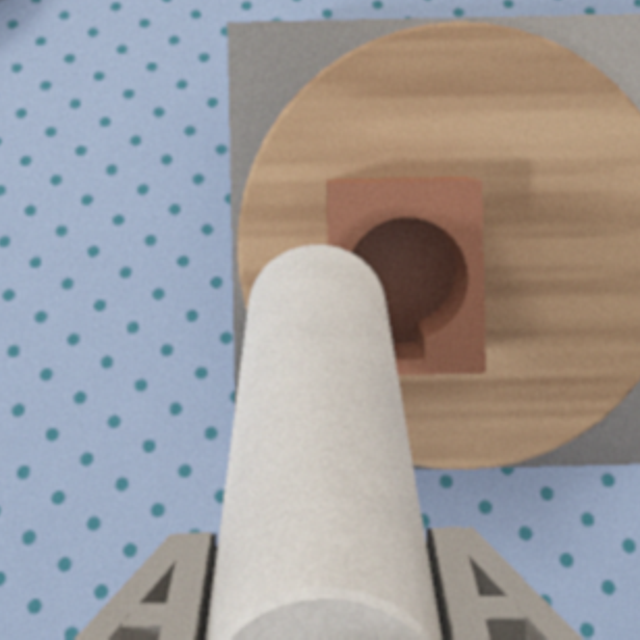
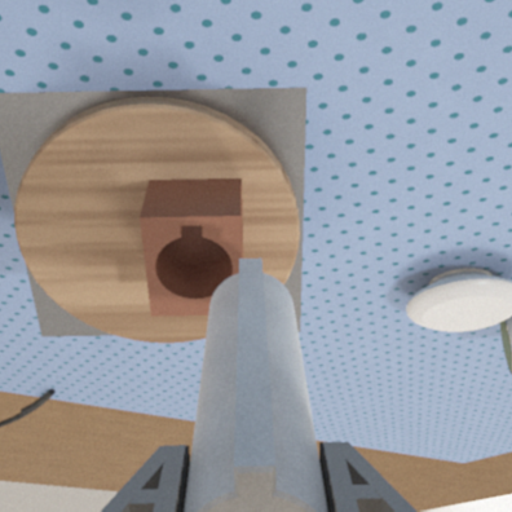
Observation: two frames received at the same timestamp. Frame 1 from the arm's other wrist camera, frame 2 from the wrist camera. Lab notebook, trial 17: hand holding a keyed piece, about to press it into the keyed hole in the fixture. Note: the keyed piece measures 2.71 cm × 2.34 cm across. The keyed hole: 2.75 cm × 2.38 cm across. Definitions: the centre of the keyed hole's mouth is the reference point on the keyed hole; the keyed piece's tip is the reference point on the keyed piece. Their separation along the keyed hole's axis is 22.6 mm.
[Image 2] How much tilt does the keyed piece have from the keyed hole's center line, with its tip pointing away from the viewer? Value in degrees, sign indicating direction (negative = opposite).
+15
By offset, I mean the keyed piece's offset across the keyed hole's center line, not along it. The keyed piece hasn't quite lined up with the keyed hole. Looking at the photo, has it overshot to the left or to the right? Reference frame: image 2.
It has overshot to the right.
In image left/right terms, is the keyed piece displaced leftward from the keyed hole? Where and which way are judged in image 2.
No
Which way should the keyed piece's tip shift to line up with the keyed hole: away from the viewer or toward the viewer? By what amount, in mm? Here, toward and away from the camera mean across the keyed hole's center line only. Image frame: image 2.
away, 3.2 mm
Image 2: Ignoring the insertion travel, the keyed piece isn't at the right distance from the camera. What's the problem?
It's too close to the camera.
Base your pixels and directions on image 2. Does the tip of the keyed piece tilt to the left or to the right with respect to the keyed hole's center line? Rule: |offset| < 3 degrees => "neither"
neither
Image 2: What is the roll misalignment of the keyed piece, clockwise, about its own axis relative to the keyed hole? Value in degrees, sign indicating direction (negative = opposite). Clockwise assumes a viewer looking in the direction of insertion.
0
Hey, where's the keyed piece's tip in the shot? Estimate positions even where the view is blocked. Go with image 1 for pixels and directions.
(317, 307)
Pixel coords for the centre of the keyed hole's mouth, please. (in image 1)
(406, 278)
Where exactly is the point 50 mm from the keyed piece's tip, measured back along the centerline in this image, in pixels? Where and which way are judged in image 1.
(320, 466)
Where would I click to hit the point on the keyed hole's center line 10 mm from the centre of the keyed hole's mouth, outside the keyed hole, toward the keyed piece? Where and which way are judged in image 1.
(411, 285)
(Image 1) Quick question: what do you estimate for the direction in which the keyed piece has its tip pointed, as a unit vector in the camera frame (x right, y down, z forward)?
[-0.01, -0.26, 0.96]
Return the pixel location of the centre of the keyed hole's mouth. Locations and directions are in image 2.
(194, 268)
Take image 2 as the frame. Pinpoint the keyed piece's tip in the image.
(251, 310)
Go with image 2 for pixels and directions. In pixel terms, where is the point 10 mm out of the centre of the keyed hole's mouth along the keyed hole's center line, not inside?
(191, 288)
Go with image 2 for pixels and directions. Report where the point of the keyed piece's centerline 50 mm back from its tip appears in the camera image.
(253, 410)
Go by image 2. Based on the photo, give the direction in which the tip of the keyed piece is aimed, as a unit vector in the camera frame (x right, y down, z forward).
[-0.01, -0.26, 0.96]
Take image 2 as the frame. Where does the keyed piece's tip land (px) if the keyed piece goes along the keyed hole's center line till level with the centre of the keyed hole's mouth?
(251, 262)
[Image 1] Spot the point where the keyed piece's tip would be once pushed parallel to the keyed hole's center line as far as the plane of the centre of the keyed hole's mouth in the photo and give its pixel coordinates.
(316, 289)
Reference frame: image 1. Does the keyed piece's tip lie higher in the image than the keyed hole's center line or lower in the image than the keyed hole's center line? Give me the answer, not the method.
lower
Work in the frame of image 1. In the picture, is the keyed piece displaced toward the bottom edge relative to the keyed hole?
Yes
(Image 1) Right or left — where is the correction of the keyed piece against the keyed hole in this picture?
Right
